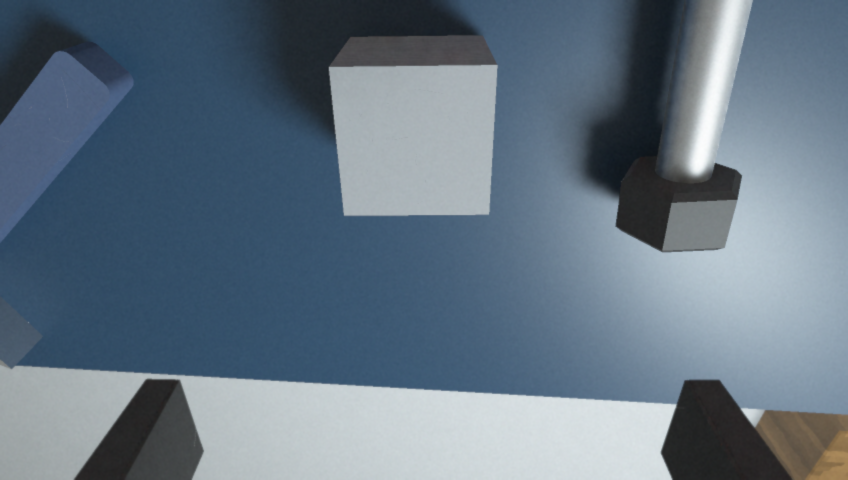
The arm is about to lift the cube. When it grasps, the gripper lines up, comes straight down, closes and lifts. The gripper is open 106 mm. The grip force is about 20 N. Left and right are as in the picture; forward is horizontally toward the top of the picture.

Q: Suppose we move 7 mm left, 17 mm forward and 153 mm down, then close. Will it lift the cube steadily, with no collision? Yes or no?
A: Yes

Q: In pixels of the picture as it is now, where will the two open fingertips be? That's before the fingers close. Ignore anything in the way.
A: (300, 123) and (532, 122)

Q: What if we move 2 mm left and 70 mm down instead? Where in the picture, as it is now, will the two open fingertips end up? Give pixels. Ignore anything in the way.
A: (266, 250) and (581, 249)

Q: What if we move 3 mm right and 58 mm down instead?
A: (273, 271) and (609, 271)

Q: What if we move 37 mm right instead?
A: (360, 417) and (841, 418)
